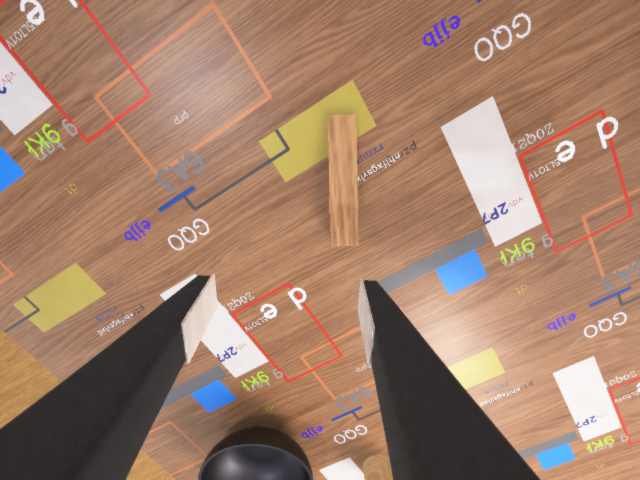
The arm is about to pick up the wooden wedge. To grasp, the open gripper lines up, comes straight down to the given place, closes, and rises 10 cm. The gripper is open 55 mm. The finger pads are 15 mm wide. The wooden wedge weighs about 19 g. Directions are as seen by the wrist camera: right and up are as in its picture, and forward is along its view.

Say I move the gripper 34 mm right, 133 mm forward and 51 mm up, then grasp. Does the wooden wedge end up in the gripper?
No.
